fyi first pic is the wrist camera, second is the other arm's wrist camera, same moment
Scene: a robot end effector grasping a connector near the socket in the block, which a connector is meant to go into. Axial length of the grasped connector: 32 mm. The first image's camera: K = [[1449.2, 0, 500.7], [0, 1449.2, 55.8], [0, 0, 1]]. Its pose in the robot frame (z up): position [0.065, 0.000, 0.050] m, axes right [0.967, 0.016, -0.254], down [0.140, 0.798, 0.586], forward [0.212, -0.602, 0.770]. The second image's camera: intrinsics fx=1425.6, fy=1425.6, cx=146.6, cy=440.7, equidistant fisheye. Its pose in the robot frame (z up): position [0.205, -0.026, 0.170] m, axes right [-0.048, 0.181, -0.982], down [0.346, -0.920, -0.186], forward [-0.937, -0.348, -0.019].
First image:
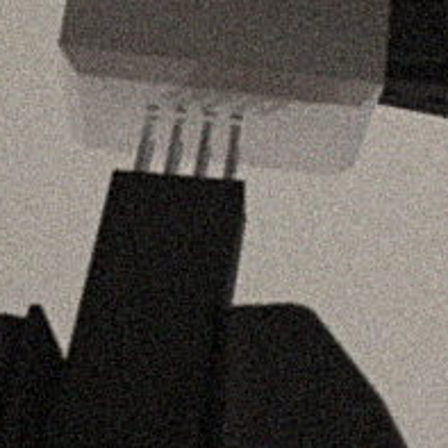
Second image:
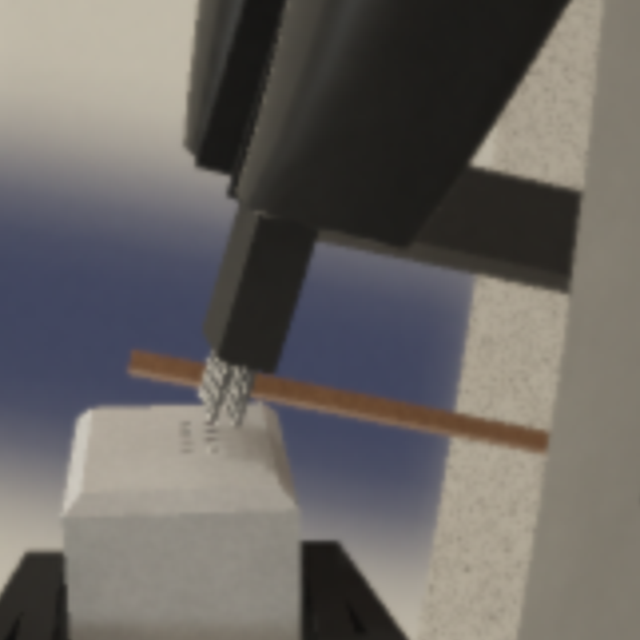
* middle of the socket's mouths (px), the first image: (194, 117)
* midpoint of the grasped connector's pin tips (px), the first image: (193, 137)
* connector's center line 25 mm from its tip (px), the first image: (141, 386)
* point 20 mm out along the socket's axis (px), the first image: (164, 334)
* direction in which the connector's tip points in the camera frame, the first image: [0.02, -0.74, 0.68]
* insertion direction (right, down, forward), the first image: [0.04, -0.91, 0.42]
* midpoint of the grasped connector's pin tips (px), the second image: (219, 411)
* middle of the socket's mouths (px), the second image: (199, 436)
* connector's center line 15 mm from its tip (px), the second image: (260, 272)
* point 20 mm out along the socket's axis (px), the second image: (192, 246)
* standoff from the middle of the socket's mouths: 2.7 mm
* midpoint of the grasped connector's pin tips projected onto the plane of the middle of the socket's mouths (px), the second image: (219, 435)
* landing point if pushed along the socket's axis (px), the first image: (196, 109)
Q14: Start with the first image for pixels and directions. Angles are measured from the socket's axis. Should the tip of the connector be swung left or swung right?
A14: It should be swung left.
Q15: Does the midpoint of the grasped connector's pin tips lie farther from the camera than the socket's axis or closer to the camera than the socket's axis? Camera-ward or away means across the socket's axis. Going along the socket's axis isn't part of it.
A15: closer
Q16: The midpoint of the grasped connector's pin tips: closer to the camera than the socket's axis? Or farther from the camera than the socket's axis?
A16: closer
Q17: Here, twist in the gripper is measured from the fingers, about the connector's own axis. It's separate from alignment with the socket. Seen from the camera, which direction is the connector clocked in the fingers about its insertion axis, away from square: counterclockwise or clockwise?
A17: clockwise
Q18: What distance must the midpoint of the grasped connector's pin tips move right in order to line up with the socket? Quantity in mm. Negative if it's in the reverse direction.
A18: -0.1
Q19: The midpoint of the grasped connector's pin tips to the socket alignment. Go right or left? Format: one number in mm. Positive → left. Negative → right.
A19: 0.1
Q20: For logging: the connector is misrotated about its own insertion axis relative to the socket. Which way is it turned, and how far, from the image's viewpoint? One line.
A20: counterclockwise 6 degrees
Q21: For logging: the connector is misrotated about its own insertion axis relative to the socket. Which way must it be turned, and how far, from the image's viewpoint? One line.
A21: clockwise 6 degrees
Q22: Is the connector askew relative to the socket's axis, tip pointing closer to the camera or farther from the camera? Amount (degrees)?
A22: farther, 18°
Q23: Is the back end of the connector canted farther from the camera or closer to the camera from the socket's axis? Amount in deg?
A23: closer, 18°
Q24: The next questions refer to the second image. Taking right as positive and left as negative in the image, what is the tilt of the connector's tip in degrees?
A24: -18°
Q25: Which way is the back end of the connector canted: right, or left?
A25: It's canted right.
